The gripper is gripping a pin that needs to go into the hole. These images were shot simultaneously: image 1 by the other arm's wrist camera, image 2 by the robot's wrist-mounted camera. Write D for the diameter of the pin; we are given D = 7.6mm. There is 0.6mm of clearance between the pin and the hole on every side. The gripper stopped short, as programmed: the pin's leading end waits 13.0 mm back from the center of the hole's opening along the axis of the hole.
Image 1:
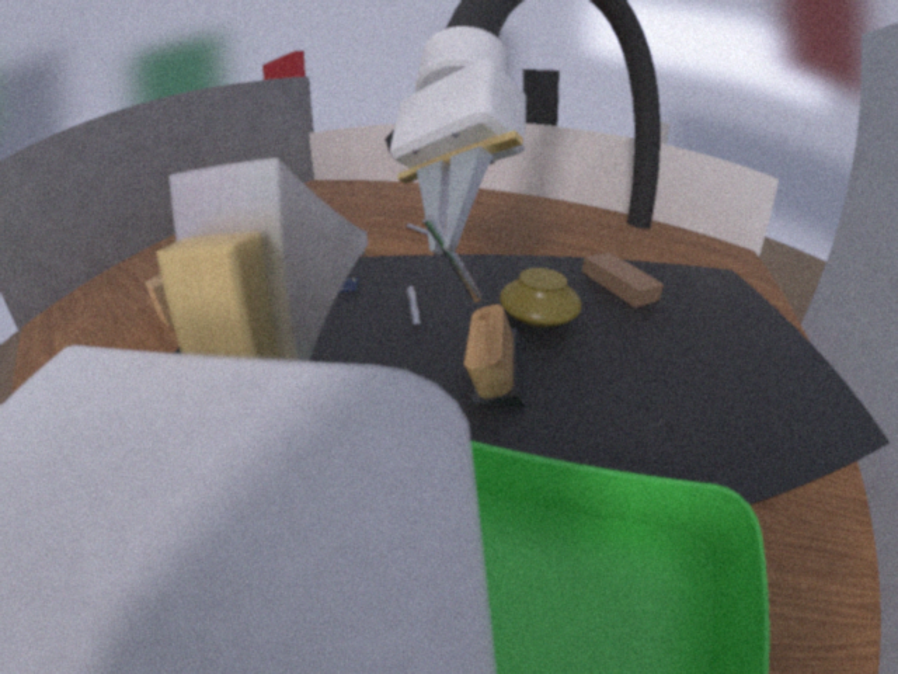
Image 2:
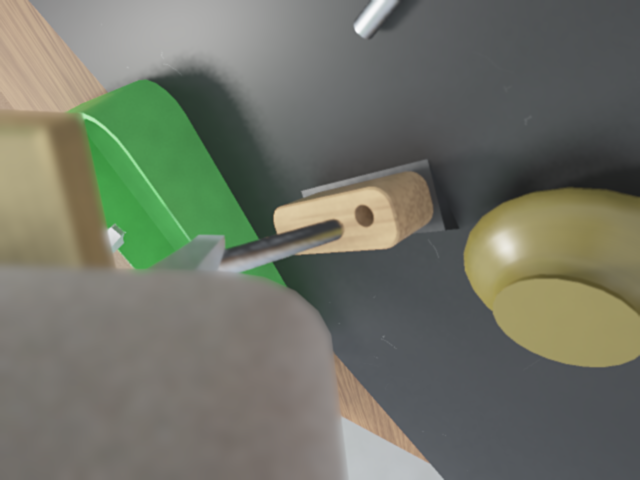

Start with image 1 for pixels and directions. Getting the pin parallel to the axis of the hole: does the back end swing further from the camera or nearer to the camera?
Further
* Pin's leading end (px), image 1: (478, 300)
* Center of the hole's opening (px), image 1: (484, 316)
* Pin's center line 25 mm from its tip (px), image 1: (461, 272)
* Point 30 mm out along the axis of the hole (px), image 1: (469, 278)
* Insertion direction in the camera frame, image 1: [0.37, 0.78, 0.50]
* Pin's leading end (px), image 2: (341, 227)
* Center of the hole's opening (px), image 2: (364, 216)
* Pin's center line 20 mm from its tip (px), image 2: (293, 241)
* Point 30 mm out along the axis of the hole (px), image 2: (308, 244)
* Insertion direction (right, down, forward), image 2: [0.68, -0.34, 0.65]
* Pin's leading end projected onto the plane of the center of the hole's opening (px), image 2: (363, 215)
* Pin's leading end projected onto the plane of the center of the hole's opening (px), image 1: (484, 316)
